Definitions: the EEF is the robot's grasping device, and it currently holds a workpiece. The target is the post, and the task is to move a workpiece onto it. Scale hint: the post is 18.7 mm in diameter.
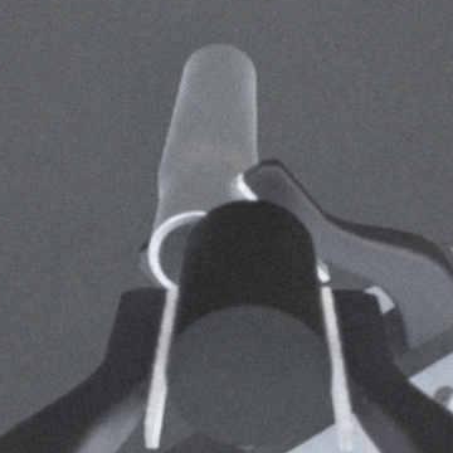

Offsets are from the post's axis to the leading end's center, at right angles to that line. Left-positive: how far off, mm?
-9.3 mm
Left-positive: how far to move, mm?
9.3 mm
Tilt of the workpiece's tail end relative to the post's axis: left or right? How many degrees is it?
left, 0.2 degrees
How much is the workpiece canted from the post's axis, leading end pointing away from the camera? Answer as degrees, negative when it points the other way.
2.1
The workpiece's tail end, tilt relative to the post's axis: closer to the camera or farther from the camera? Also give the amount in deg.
closer, 2.1 degrees
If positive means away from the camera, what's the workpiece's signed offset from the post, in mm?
-1.1 mm
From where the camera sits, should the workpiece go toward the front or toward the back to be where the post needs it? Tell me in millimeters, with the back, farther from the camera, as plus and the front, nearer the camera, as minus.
+1.1 mm
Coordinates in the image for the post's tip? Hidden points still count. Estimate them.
(199, 257)
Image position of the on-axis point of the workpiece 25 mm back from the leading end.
(249, 354)
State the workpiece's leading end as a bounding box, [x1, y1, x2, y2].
[184, 198, 315, 313]
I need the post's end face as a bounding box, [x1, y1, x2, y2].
[148, 213, 249, 300]
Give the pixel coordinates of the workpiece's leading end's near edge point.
(253, 198)
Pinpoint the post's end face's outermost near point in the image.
(201, 213)
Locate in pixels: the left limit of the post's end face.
(148, 254)
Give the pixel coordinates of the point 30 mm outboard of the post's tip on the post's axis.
(184, 384)
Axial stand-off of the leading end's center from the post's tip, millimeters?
0.6 mm
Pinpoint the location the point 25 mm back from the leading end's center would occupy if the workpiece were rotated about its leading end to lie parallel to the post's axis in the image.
(249, 359)
